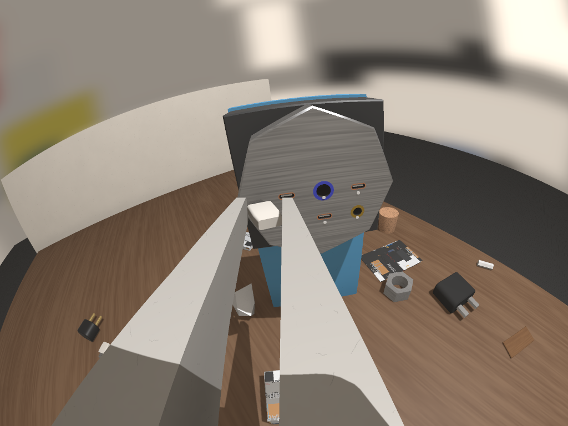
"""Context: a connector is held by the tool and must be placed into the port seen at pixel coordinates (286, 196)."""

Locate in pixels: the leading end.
(255, 202)
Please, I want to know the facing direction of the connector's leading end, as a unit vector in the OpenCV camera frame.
[-0.40, -0.43, 0.81]
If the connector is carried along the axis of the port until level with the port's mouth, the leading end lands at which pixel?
(255, 199)
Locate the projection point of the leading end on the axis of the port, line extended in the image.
(287, 198)
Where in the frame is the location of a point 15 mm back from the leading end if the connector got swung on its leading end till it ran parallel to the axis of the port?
(254, 216)
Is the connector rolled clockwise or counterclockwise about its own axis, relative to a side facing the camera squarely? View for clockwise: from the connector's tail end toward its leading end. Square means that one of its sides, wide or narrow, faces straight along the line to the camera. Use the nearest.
Clockwise
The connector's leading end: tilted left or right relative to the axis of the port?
Left
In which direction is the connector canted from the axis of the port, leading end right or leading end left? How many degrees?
Left, 19 deg
